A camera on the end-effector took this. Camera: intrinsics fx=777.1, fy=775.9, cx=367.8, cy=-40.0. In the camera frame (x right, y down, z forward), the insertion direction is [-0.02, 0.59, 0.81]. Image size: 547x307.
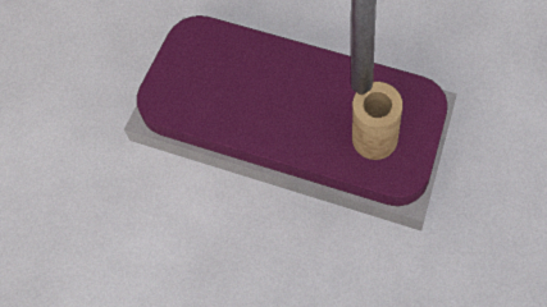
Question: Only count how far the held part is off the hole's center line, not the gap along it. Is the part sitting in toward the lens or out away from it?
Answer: out

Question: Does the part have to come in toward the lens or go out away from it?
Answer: in

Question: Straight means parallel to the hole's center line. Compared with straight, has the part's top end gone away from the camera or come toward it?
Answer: Away

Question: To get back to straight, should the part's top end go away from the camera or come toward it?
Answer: Toward

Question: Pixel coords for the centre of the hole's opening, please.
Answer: [377, 104]

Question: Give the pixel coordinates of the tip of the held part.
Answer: [361, 91]

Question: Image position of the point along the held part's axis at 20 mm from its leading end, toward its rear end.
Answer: [362, 37]

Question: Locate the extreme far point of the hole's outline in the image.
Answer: [378, 91]

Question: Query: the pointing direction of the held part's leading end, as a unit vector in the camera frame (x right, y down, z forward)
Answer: [-0.02, 0.67, 0.74]

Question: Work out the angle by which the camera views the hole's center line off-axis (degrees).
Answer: 26

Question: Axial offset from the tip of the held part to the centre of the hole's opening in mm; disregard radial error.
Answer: 1.1 mm

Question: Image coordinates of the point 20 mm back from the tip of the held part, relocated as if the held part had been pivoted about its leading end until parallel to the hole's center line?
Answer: [363, 46]

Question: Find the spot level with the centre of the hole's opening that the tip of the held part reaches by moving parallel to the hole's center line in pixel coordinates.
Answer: [361, 93]
